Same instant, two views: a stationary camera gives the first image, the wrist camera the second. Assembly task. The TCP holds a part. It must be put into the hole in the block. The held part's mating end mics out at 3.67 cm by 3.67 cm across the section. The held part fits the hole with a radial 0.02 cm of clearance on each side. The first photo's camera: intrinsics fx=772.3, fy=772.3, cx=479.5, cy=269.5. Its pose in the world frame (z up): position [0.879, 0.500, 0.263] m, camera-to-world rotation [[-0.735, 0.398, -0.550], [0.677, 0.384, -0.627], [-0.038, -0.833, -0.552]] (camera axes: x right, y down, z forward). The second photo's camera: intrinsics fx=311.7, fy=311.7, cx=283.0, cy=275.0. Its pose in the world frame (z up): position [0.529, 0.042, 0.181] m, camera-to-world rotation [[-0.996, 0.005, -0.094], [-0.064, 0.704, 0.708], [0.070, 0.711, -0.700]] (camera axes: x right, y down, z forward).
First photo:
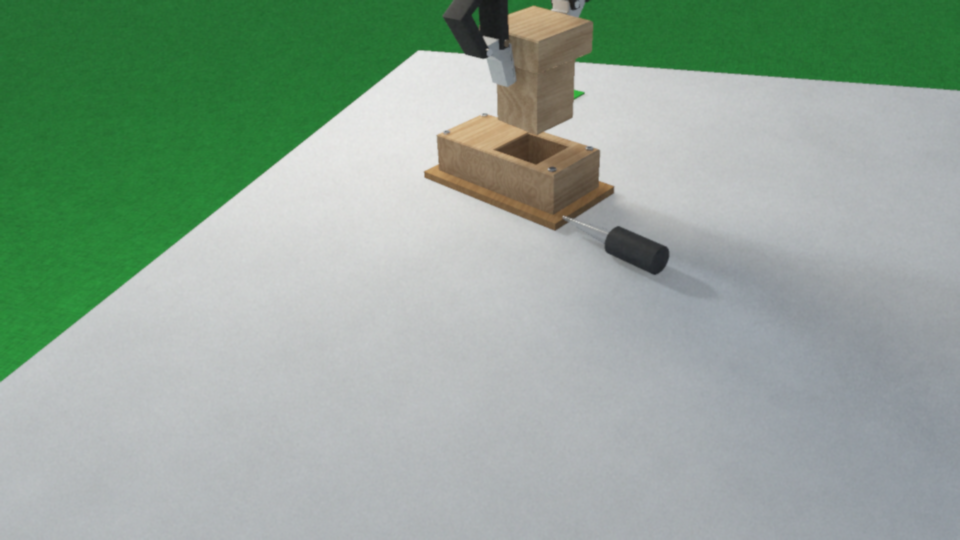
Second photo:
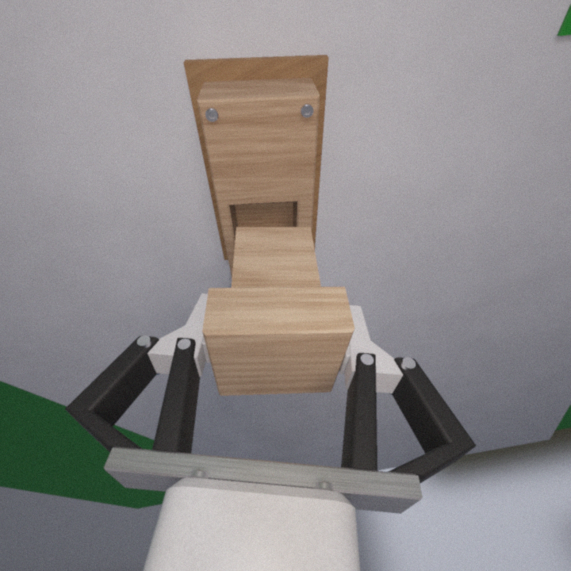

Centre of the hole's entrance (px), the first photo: (532, 147)
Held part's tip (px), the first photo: (535, 120)
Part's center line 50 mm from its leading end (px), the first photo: (535, 48)
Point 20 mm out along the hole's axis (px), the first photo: (532, 120)
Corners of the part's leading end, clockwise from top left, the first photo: (499, 120), (533, 105), (570, 119), (536, 135)
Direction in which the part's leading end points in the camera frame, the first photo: [0.03, 0.82, 0.58]
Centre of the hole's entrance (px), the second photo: (265, 231)
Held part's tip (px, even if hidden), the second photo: (273, 253)
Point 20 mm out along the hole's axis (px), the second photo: (266, 254)
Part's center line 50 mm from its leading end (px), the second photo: (276, 331)
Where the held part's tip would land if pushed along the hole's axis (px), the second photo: (271, 231)
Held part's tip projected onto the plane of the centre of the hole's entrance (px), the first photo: (535, 145)

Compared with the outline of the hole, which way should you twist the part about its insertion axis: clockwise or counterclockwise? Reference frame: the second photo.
Twist it counterclockwise.

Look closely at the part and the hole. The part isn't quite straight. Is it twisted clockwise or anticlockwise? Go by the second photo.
clockwise

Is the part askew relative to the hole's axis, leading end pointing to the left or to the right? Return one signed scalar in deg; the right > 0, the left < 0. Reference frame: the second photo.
1

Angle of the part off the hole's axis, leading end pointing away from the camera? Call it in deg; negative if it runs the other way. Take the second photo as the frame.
-1

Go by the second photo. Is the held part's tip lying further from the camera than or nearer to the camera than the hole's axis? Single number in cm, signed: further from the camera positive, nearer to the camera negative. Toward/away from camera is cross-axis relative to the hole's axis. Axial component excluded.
-0.02

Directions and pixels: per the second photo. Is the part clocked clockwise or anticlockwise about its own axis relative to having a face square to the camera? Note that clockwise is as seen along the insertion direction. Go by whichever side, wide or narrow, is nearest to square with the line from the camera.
Clockwise
